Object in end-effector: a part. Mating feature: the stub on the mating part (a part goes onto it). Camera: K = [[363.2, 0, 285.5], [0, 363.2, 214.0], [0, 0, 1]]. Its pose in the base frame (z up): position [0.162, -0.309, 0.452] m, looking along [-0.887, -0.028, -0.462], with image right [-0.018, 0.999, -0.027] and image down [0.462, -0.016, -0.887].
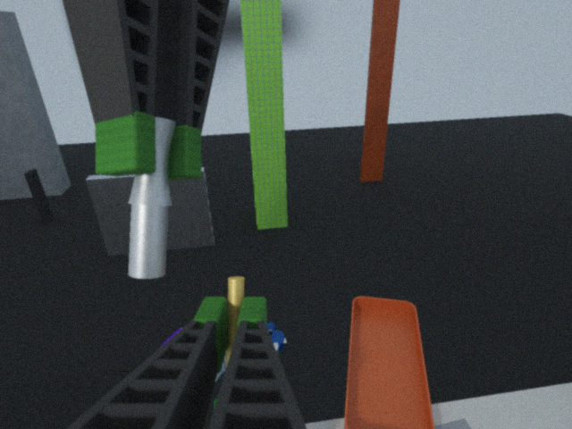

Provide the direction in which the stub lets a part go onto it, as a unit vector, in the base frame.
[0.45, -0.04, -0.89]

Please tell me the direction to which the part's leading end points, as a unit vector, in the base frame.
[0.40, -0.09, -0.91]

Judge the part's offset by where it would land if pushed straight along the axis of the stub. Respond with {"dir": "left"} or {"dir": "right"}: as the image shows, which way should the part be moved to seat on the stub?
{"dir": "right"}

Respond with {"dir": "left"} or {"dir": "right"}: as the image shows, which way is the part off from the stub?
{"dir": "left"}

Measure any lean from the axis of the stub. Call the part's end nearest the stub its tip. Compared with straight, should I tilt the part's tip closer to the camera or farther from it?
Closer to the camera.

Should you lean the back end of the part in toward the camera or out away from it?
away

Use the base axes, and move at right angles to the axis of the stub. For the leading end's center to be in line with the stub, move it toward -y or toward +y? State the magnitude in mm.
+y, 28.1 mm

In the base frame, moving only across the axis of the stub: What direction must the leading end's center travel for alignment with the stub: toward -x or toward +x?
-x

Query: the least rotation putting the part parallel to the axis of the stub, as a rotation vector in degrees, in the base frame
[2, -3, 1]
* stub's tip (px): (236, 278)
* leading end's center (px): (147, 274)
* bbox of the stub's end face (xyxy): [228, 276, 244, 279]
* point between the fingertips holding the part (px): (151, 176)
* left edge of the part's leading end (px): (128, 274)
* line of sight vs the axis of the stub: 79°
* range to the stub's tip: 12.6 cm
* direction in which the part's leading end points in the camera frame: [-0.07, 1.00, 0.07]
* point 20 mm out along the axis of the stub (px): (237, 219)
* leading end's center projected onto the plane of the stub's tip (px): (147, 278)
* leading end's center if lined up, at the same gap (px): (236, 274)
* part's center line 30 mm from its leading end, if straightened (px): (149, 182)
